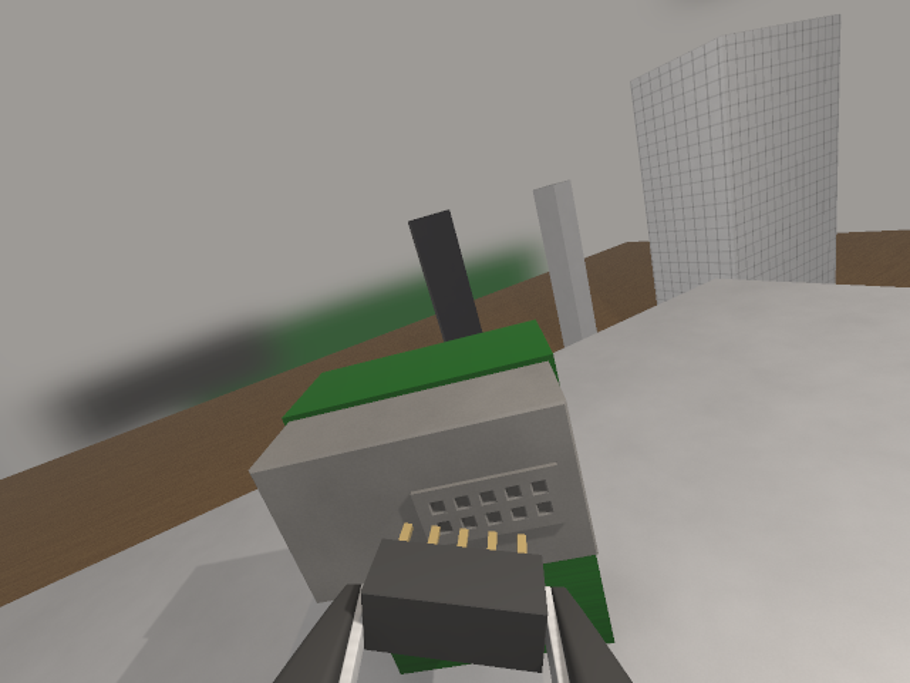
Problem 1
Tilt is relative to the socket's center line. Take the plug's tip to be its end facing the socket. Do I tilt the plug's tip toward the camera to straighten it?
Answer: Yes.
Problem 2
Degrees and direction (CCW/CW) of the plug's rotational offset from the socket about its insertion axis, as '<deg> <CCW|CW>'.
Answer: 16 CW
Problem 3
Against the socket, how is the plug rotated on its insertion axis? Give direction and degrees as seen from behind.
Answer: Clockwise 16°
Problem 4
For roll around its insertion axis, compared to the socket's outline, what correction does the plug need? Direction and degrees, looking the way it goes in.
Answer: Counterclockwise 16°
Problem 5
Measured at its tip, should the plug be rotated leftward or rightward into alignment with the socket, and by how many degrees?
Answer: Leftward, 4°
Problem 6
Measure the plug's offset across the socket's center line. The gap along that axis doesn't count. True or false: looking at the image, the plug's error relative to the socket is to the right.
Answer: False
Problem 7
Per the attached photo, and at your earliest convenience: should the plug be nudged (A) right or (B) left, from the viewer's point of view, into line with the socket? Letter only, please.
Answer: A
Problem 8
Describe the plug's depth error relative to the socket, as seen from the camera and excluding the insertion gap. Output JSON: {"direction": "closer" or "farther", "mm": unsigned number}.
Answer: {"direction": "farther", "mm": 2.7}
